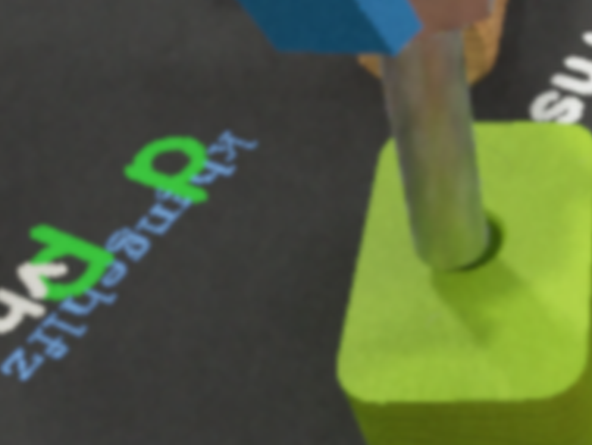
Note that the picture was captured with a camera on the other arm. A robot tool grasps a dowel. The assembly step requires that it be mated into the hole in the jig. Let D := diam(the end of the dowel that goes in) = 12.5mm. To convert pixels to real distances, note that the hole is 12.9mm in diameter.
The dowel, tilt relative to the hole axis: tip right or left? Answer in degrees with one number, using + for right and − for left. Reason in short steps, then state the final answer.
Tip at (451, 248)
30 mm back along its center line: (430, 114)
If it were straight, that would be at (418, 126)
The difference has a component of 14.5 px right
At about 6.62 px/mm, that's 14.5 / 6.62 = 2.2 mm
Its upper end leans asin(2.2 / 30) = 4° that way, so its tip points left
Final answer: -4
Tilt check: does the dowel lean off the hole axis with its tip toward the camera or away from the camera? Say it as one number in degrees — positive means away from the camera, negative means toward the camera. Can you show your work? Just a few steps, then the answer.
Tip at (451, 248)
30 mm back along its center line: (430, 114)
If it were straight, that would be at (418, 126)
The difference has a component of 8.8 px away from the camera
At about 4.54 px/mm, that's 8.8 / 4.54 = 1.9 mm
Its upper end leans asin(1.9 / 30) = 4° that way, so its tip points toward the camera
Final answer: -4
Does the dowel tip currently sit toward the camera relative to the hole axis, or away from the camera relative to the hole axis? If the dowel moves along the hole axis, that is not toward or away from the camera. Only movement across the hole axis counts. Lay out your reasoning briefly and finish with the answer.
Tip at (451, 248), hole at (465, 238)
Gap along the axis ≈ 3.1 mm
Pushed straight in, it lands at (454, 259)
Its miss has a component of 17.8 px toward the camera
Scale that way ≈ 4.41 px/mm
Offset = 17.8 / 4.41 = 4.0 mm
Final answer: toward
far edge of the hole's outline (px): (458, 211)
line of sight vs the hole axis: 40 deg
